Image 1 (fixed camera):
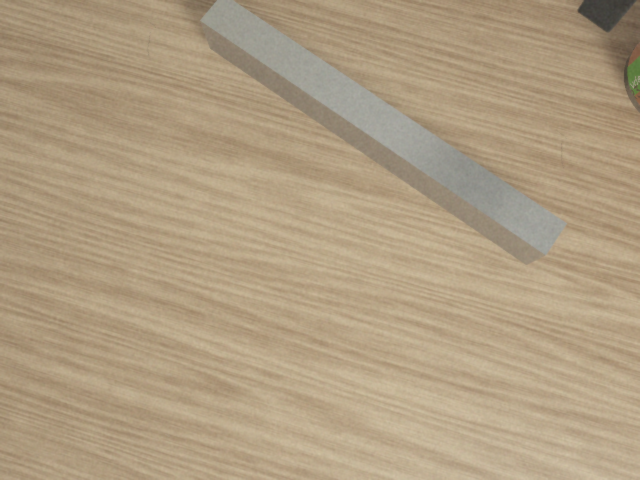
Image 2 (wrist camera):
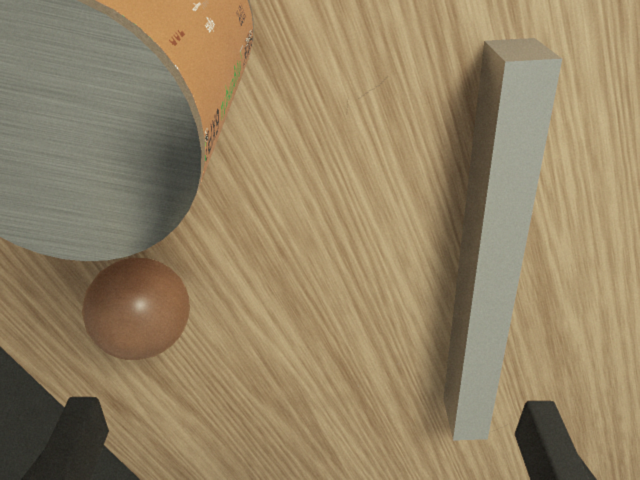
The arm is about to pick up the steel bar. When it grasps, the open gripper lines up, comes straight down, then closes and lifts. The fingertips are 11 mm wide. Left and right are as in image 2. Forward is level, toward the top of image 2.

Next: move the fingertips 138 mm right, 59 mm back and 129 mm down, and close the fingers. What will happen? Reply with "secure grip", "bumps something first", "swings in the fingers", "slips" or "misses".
bumps something first

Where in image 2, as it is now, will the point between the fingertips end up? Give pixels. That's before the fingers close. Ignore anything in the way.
[587, 279]
